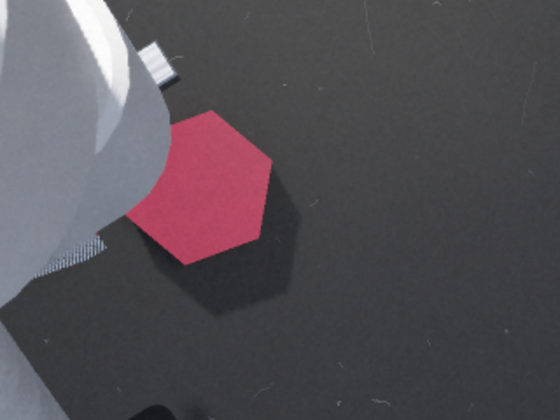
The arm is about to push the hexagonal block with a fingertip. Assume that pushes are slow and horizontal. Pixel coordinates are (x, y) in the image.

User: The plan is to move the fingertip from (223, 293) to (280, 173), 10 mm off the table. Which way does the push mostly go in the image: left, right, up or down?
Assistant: up

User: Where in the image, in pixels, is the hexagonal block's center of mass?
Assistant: (198, 186)

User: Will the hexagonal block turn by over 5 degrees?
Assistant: Yes
